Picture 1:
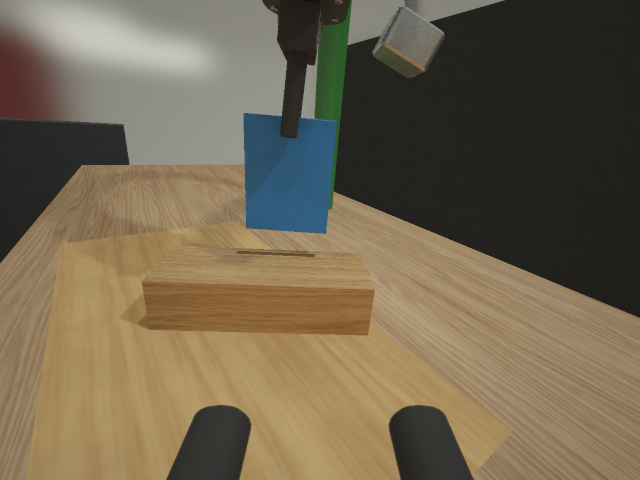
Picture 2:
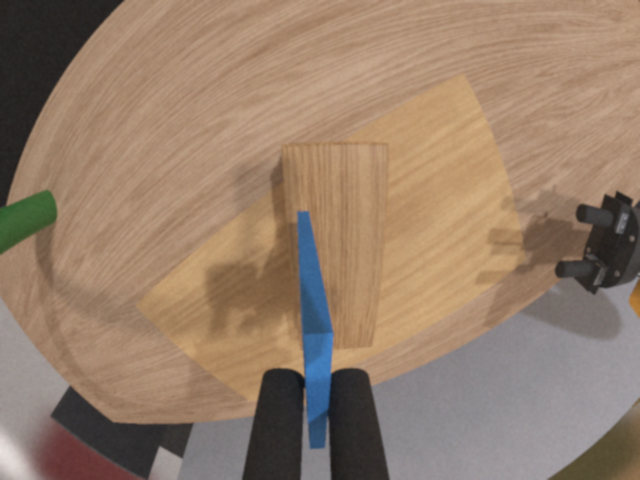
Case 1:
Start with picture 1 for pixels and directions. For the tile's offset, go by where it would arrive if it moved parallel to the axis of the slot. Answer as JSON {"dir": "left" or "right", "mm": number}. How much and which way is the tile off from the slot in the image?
{"dir": "right", "mm": 8.3}

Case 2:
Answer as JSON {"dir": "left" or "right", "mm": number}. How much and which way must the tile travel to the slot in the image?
{"dir": "left", "mm": 8.3}

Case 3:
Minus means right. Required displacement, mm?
8.3 mm

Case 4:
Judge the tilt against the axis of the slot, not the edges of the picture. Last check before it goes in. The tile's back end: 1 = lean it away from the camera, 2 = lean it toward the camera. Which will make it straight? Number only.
1

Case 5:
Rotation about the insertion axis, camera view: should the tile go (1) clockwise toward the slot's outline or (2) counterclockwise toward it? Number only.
2

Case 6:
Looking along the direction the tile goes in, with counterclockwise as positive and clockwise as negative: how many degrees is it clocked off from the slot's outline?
-2°
